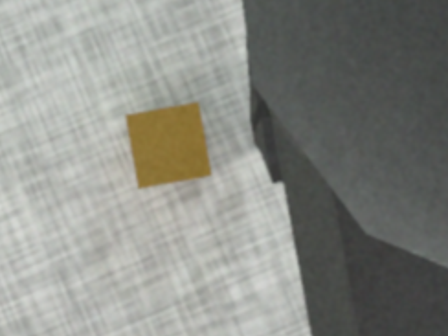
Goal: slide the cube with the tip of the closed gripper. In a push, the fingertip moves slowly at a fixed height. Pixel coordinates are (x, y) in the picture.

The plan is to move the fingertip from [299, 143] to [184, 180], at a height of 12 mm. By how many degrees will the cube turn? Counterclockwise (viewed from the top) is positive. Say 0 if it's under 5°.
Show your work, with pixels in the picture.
In the picture, it goes mostly left.
The center of mass is at [167, 147].
The push's line passes below the center of mass.
Pushing left, below the center of mass, turns it clockwise.
Answer: -26
